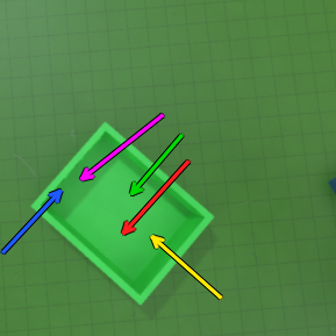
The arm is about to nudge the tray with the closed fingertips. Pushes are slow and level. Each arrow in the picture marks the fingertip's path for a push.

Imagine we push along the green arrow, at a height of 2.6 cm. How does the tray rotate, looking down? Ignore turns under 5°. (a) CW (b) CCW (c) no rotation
c
